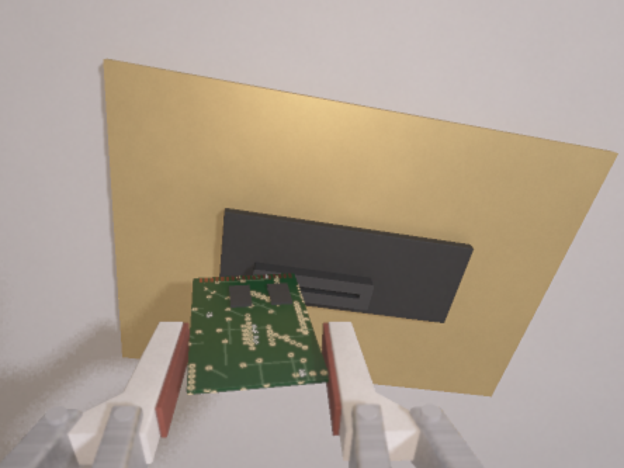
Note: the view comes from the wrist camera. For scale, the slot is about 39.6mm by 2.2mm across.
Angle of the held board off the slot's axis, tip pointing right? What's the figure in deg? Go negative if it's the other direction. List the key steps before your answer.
Tip at (244, 277)
50 mm back along its center line: (255, 352)
If it were straight, that would be at (233, 352)
The difference has a component of 21.6 px right
At about 3.36 px/mm, that's 21.6 / 3.36 = 6.4 mm
Its tail end leans asin(6.4 / 50) = 7° that way, so its tip points left
Final answer: -7
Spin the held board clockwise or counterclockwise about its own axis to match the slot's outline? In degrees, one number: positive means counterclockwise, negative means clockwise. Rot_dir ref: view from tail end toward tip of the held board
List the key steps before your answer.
Across its tip, its midline runs from (193, 279) to (293, 274)
Matched to the slot, that would run from (193, 273) to (293, 280)
So it's rolled about 8° counterclockwise
Final answer: -8
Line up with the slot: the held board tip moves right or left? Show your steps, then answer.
Tip at (244, 277), slot at (312, 290)
Gap along the axis ≈ 4.1 mm
Pushed straight in, it lands at (245, 272)
Its miss has a component of 67.4 px left
Scale that way ≈ 2.49 px/mm
Offset = 67.4 / 2.49 = 27.1 mm
Final answer: Right
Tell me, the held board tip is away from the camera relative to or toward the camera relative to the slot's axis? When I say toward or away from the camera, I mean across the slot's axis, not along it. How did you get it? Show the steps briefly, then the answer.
Tip at (244, 277), slot at (312, 290)
Gap along the axis ≈ 4.1 mm
Pushed straight in, it lands at (245, 272)
Its miss has a component of 17.3 px toward the camera
Scale that way ≈ 2.24 px/mm
Offset = 17.3 / 2.24 = 7.7 mm
Final answer: Toward
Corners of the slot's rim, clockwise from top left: (264, 281), (360, 294), (358, 299), (263, 286)
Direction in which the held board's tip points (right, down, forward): [-0.16, -0.56, 0.81]
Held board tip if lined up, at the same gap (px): (313, 295)
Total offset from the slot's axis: 28.1 mm
